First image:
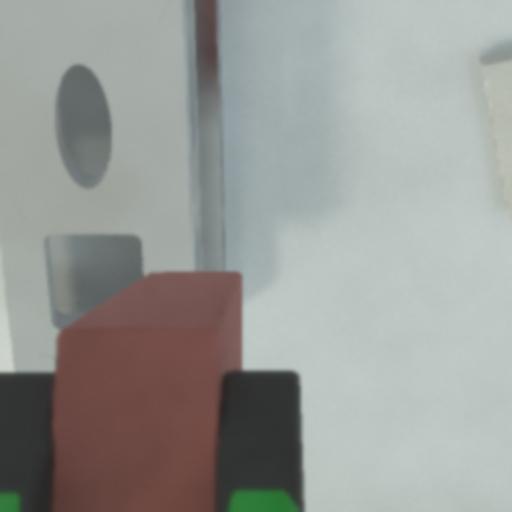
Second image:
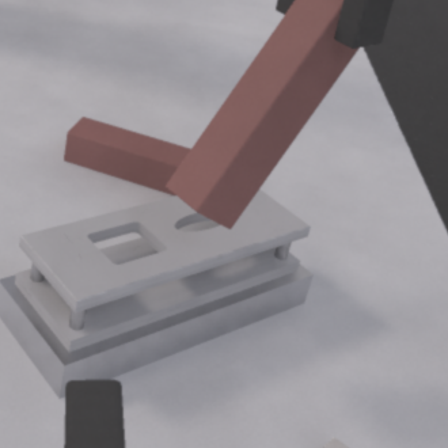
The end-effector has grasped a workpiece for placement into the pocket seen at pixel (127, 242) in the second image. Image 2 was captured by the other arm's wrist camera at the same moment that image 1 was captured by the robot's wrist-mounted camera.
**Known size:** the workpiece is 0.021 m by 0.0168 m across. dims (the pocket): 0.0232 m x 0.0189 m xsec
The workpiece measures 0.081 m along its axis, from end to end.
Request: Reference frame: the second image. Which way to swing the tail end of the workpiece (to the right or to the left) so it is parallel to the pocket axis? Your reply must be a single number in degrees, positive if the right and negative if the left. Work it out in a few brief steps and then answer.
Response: Tip at (197,208)
50 mm back along its center line: (288,80)
If it were straight, that would be at (230,66)
The difference has a component of 65.1 px to the right
At about 3.31 px/mm, that's 65.1 / 3.31 = 19.7 mm
Its tail end leans asin(19.7 / 50) = 23° that way, so its tip points to the left
Answer: -23
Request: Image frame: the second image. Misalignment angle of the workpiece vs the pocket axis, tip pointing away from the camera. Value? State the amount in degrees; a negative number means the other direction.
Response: -25
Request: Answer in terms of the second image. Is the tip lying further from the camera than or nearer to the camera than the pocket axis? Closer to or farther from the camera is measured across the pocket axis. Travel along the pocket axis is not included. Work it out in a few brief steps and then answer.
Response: The second image: tip at (197,208), pocket at (127,242)
The first image: tip at (194,333), pocket at (95,283)
Let g be the gap along the axis, d the offset away from the second image's camera, and s the offset to the right in the second image
s ≈ 20.9 mm
In the second image it looks 14.9 mm out along the axis: 0.82 g + 0.57 d - 0.03 s = 14.9
In the first image it looks 18.4 mm across the axis (right is positive): -0.87 d + 0.5 s = 18.4
Solving: g = 25.3 mm, d = -9.1 mm
Answer: nearer
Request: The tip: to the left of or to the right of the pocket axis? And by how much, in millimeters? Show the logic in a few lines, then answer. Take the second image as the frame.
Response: Tip at (197,208), pocket at (127,242)
Gap along the axis ≈ 25.3 mm
Pushed straight in, it lands at (183,270)
Its miss has a component of 61.1 px to the right
Scale that way ≈ 2.93 px/mm
Offset = 61.1 / 2.93 = 20.9 mm
Answer: 20.9 mm right
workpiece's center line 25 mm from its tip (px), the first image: (182,354)
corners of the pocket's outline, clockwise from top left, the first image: (42,234), (141,233), (147,329), (52,330)
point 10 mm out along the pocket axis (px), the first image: (88,316)
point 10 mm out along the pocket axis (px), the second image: (131,218)
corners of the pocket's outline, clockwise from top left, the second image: (85,234), (138,220), (169,249), (115,265)
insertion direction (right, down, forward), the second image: [-0.13, 0.88, 0.45]
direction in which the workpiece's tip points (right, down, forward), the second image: [-0.56, 0.82, 0.08]
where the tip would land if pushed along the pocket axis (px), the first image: (202,245)
